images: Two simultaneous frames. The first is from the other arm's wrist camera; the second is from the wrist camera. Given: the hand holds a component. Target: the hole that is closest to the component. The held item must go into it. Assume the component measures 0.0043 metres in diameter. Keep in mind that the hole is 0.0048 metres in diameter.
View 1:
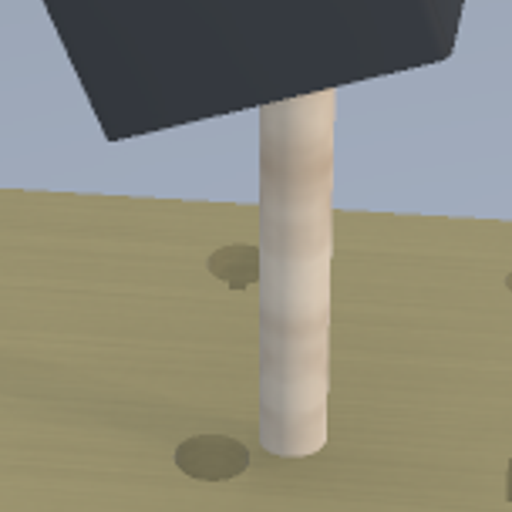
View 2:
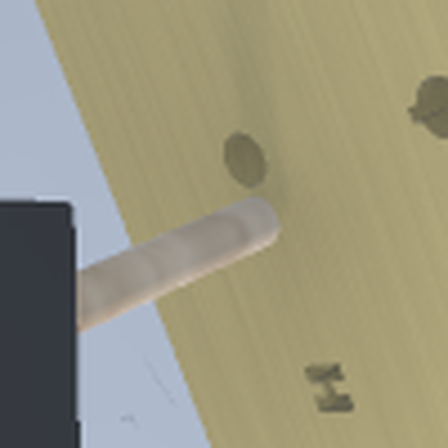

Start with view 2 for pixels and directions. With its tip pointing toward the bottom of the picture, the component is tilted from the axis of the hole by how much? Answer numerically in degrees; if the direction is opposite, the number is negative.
2

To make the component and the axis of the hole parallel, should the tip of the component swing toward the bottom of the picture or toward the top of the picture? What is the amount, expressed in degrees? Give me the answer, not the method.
2° up

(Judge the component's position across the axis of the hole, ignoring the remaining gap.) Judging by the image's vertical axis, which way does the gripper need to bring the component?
Up

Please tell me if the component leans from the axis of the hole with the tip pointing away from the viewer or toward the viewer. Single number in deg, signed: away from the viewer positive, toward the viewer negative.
3

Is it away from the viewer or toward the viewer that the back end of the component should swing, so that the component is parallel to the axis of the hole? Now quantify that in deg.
3° away
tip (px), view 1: [292, 437]
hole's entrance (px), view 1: [211, 457]
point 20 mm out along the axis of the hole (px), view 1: [222, 188]
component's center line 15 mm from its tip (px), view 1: [295, 231]
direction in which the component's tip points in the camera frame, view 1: [0.06, 0.75, 0.66]
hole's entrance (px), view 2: [244, 160]
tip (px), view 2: [259, 220]
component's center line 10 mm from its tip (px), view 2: [175, 258]
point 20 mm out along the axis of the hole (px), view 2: [63, 245]
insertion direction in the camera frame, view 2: [0.73, -0.42, 0.53]
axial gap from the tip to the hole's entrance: 1.5 mm
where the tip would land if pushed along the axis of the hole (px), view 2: [271, 214]
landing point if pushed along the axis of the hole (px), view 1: [291, 455]

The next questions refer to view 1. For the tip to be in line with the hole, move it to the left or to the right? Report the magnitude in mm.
5.0 mm left

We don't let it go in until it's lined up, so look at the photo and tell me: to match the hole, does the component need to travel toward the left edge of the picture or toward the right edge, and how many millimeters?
Toward the left edge, 5.0 mm
